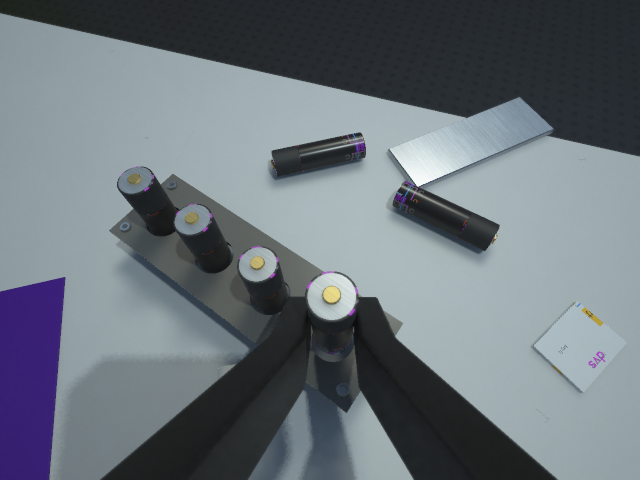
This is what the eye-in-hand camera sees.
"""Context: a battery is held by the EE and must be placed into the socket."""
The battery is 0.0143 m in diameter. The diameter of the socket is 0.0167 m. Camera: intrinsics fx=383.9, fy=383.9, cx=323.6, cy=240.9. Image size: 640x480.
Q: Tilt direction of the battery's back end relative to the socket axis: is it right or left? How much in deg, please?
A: Left, 1 deg
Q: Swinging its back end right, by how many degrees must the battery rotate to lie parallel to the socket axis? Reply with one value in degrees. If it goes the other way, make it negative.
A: 1
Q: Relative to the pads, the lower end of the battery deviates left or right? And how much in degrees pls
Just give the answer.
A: Right, 1 deg
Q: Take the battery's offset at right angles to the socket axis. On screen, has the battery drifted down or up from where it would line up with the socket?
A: Up
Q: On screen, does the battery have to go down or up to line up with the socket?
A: Down
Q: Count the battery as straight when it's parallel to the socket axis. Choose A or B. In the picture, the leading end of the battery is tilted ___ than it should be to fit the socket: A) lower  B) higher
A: B
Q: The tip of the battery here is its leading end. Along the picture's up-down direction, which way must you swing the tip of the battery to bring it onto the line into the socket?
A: Downward
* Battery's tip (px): (333, 335)
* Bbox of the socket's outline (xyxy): [311, 318, 354, 361]
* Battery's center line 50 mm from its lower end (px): (331, 295)
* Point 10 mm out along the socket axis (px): (332, 332)
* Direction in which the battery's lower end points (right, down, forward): [0.03, 0.43, 0.90]
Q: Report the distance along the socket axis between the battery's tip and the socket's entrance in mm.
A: Can't tell exactly from nearly end-on: probably 0 to 8 mm. A look from the side would help.
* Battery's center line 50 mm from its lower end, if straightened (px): (333, 285)
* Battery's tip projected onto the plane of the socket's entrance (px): (333, 337)
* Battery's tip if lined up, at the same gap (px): (332, 338)
